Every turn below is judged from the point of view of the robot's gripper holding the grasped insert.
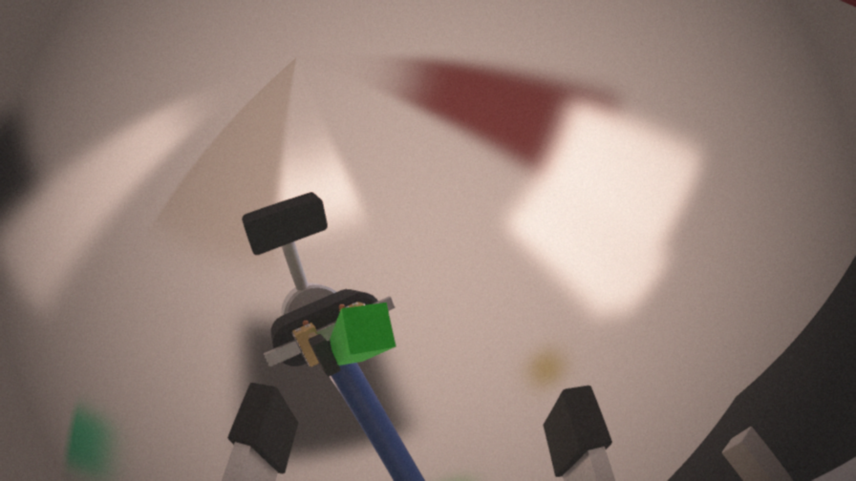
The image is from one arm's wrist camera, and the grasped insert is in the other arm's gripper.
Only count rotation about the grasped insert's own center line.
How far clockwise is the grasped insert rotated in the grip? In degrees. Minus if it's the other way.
-17
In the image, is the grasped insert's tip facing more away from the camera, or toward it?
Toward
